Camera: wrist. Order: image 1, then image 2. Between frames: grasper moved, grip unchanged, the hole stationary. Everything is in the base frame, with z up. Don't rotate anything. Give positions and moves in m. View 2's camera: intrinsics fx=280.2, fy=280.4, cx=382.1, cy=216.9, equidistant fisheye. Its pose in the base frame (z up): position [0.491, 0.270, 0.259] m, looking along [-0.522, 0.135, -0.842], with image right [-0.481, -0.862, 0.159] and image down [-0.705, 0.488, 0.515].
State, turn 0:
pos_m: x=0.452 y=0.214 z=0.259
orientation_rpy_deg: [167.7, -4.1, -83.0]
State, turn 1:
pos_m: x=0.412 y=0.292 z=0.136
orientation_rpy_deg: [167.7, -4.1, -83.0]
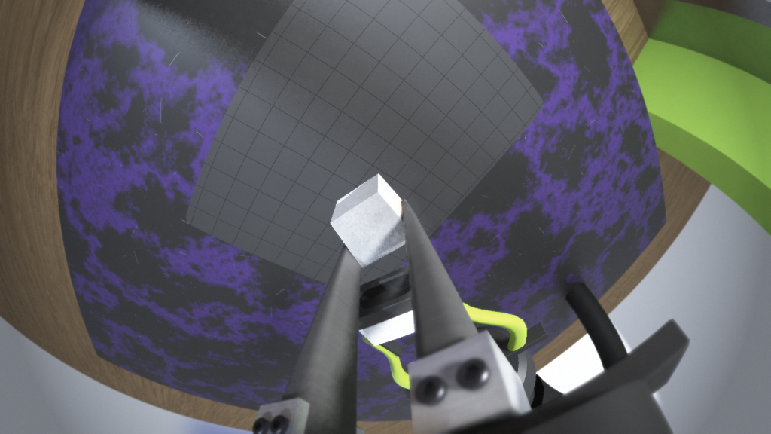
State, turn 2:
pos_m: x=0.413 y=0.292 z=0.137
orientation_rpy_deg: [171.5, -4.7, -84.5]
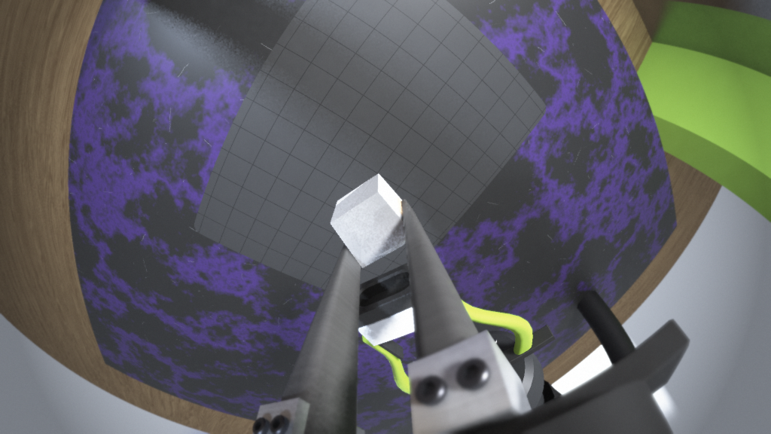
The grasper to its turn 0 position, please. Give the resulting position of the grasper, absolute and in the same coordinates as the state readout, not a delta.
x=0.452 y=0.214 z=0.259

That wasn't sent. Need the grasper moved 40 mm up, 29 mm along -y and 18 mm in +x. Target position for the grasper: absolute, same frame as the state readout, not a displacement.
x=0.431 y=0.263 z=0.177
